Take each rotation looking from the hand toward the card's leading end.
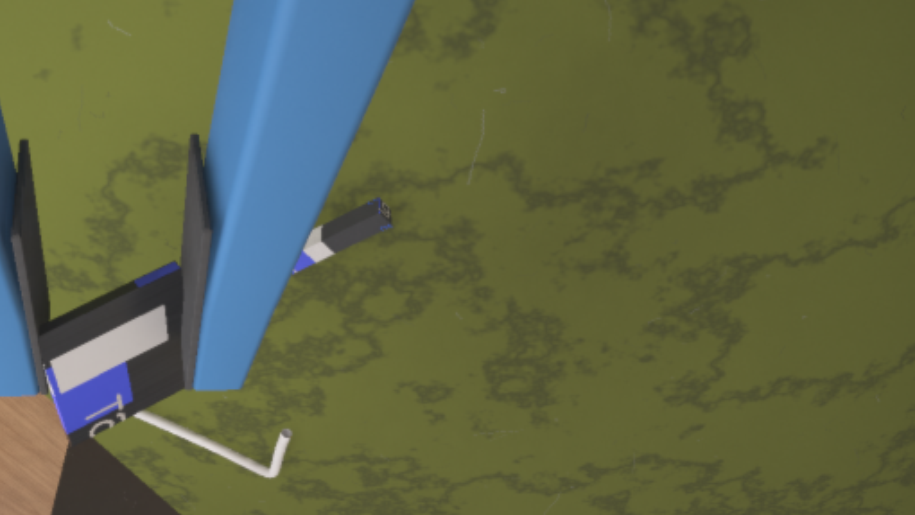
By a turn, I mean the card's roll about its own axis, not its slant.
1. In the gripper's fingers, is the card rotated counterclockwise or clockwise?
counterclockwise

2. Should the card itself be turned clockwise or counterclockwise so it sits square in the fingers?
clockwise
